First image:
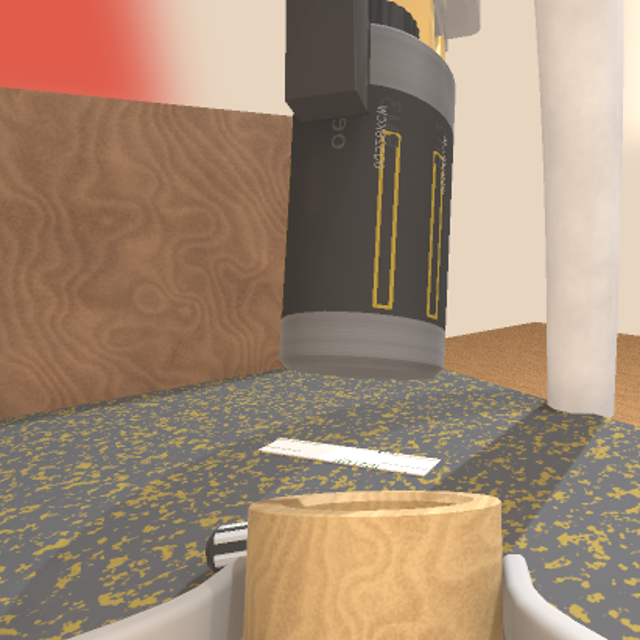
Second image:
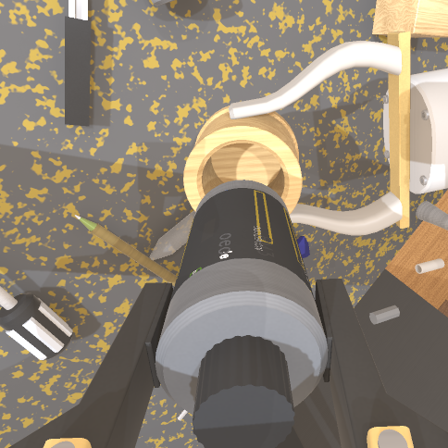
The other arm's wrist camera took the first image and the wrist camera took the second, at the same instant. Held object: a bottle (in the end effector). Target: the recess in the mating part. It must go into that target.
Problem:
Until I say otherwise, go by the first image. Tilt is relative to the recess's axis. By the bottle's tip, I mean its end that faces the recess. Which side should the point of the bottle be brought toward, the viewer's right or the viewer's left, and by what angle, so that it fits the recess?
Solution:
The viewer's right, 2°
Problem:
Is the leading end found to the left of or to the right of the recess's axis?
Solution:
Left
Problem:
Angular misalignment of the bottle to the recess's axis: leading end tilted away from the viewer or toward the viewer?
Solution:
Away
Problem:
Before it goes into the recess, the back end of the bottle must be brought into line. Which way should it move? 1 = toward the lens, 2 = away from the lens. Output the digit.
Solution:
2
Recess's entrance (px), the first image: (379, 499)
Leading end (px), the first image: (363, 373)
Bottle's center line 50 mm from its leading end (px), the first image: (373, 166)
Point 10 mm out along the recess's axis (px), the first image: (380, 455)
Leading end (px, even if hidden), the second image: (242, 222)
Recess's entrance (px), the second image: (243, 184)
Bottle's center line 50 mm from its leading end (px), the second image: (243, 303)
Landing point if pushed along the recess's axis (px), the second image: (246, 191)
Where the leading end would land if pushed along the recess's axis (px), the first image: (361, 500)
